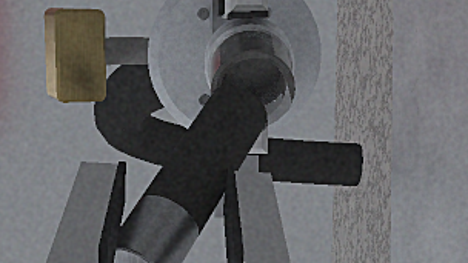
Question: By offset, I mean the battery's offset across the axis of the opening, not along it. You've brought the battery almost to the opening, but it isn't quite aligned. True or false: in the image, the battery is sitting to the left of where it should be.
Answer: True
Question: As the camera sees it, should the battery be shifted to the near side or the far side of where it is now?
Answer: the far side
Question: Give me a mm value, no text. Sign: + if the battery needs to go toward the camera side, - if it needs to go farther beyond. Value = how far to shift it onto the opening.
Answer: -5.0
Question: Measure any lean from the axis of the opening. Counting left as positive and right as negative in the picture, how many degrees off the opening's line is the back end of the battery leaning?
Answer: 29°
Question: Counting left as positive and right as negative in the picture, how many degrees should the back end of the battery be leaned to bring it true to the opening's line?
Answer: -29°
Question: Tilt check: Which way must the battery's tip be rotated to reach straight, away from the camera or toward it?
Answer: The tip must be rotated 16° away from the camera.
